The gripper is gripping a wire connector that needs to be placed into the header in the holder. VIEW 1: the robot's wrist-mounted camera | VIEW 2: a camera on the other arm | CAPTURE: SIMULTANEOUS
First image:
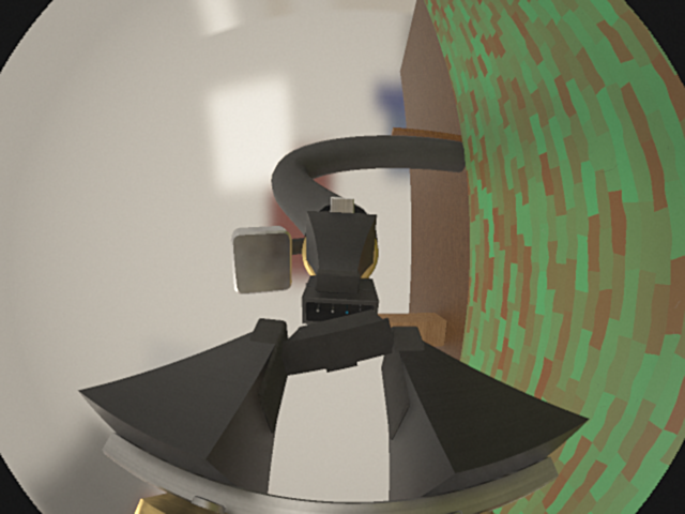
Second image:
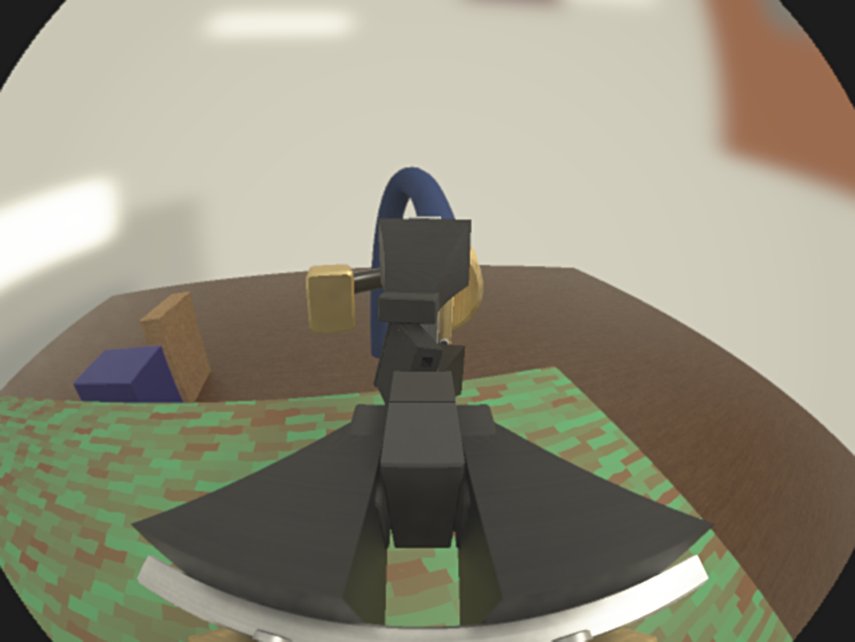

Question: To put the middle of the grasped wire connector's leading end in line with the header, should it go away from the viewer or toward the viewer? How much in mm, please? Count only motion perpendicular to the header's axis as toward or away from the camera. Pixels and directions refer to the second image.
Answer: 0.1 mm away
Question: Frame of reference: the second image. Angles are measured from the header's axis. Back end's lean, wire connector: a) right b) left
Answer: b
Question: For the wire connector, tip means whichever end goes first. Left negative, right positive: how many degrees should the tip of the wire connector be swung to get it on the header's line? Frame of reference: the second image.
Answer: -21.2°
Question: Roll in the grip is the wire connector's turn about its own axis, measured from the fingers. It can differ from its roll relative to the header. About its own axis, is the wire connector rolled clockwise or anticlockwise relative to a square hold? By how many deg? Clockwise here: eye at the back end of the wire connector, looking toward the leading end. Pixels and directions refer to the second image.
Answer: 16.7 degrees anticlockwise
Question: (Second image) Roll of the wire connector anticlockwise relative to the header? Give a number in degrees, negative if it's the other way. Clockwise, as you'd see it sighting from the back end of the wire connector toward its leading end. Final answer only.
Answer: 16.8
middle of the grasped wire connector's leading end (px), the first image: (338, 329)
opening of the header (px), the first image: (339, 313)
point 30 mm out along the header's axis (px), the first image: (337, 361)
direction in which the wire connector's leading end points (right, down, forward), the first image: [0.01, 0.07, 1.00]
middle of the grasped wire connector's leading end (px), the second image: (418, 389)
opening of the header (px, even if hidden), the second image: (422, 423)
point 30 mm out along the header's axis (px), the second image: (422, 362)
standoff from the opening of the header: 14.2 mm
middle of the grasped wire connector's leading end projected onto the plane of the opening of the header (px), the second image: (417, 422)
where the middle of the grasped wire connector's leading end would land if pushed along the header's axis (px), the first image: (339, 310)
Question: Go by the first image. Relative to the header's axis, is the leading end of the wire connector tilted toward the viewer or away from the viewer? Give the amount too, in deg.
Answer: 21.2 degrees away
